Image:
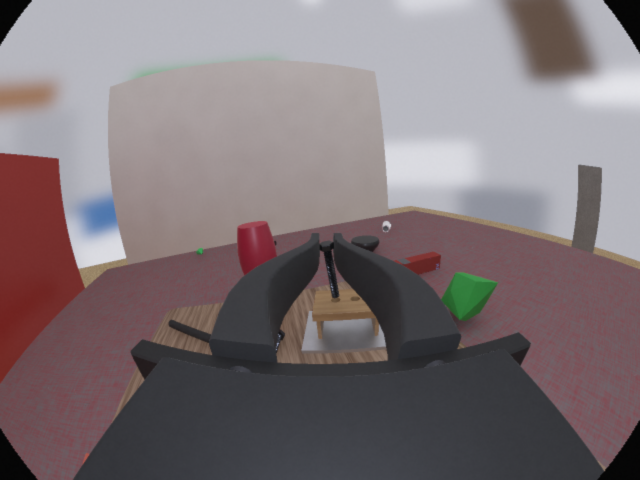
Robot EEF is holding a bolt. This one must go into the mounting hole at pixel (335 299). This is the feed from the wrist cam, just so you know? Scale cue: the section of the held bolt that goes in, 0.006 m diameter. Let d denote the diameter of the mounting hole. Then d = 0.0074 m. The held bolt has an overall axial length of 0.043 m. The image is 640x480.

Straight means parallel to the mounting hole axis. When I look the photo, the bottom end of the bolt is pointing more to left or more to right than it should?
right
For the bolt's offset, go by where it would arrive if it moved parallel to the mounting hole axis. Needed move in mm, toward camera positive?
-5.4 mm
